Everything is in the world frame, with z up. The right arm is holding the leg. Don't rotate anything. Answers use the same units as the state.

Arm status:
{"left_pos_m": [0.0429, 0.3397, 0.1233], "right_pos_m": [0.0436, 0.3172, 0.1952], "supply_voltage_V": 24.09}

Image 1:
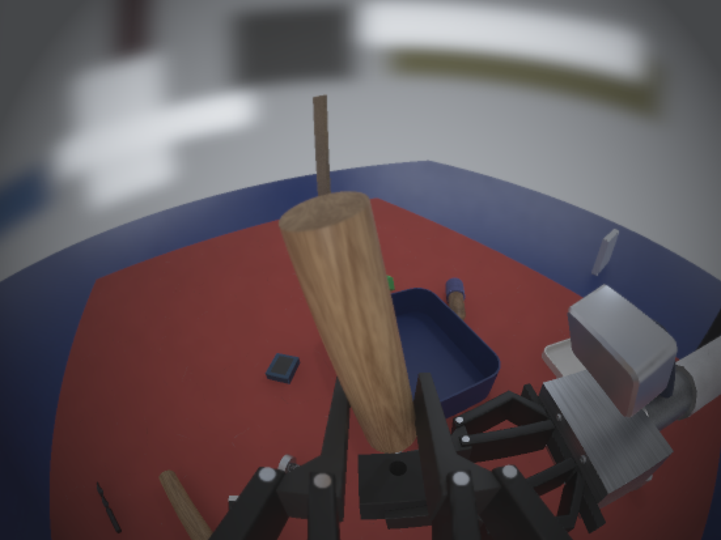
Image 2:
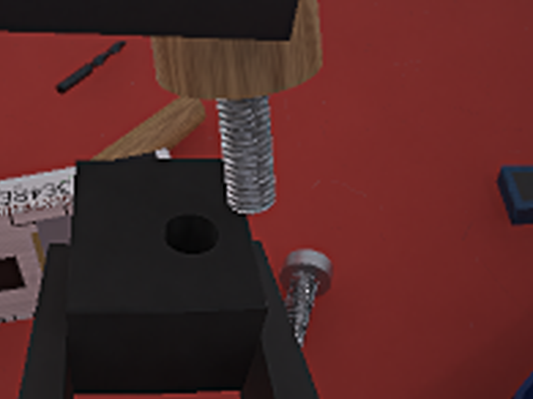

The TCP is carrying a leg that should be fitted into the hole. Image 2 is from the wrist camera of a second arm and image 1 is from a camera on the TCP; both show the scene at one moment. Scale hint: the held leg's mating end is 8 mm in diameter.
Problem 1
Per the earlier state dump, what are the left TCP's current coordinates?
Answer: [0.0429, 0.3397, 0.1233]
